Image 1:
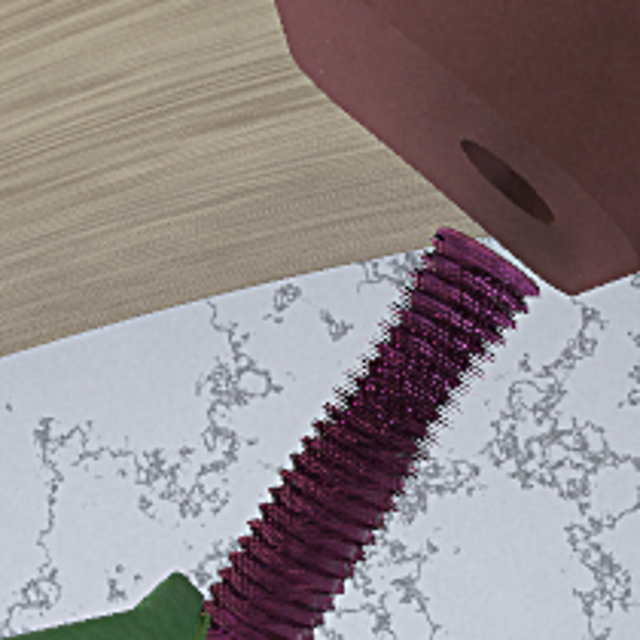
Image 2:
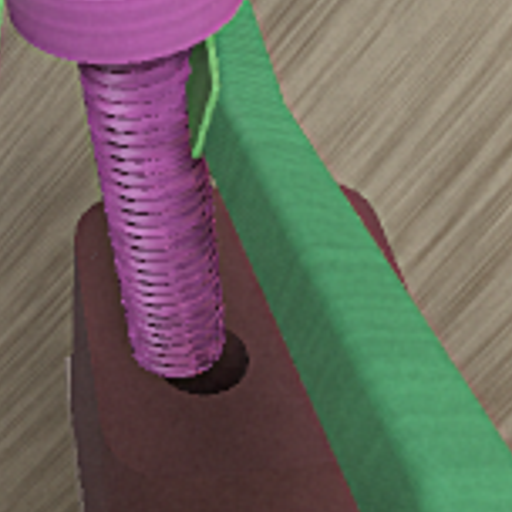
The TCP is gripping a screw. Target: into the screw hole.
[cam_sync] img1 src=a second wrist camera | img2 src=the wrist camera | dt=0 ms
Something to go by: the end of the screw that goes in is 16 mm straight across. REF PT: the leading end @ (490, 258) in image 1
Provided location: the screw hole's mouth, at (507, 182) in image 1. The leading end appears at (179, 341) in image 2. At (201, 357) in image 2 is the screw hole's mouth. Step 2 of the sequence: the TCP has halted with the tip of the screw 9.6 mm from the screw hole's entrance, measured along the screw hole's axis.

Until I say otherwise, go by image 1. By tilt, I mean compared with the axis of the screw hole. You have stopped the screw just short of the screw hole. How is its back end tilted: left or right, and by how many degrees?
Right, 9°

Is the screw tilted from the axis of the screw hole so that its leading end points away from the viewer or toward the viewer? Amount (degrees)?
toward, 1°

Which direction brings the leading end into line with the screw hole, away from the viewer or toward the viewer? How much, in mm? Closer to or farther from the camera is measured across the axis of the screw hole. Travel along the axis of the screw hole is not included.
away, 3.4 mm

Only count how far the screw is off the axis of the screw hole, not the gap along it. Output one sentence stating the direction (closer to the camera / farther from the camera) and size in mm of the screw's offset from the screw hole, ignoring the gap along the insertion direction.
The screw is 3.4 mm closer to the camera.
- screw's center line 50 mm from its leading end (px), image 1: (281, 580)
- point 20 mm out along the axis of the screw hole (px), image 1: (404, 291)
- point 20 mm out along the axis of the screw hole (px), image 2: (212, 283)
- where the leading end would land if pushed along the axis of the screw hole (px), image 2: (174, 375)
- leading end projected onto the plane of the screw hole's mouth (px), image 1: (541, 205)
